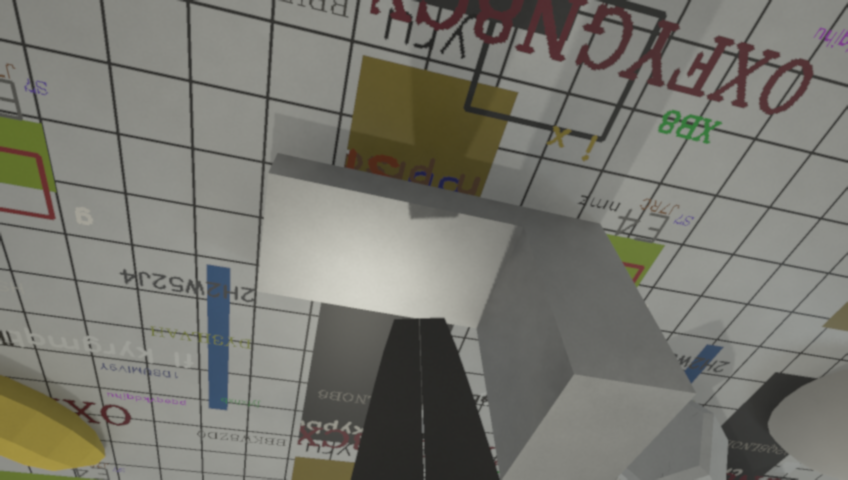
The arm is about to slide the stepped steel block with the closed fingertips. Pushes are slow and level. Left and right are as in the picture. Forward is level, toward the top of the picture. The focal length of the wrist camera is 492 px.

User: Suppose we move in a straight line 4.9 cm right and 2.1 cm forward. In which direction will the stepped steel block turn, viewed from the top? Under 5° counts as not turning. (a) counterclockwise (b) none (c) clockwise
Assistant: c

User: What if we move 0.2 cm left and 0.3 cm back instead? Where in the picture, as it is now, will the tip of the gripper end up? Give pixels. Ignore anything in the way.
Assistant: [413, 339]

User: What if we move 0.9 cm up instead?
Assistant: [420, 356]

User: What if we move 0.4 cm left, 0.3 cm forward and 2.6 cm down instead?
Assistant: [406, 267]
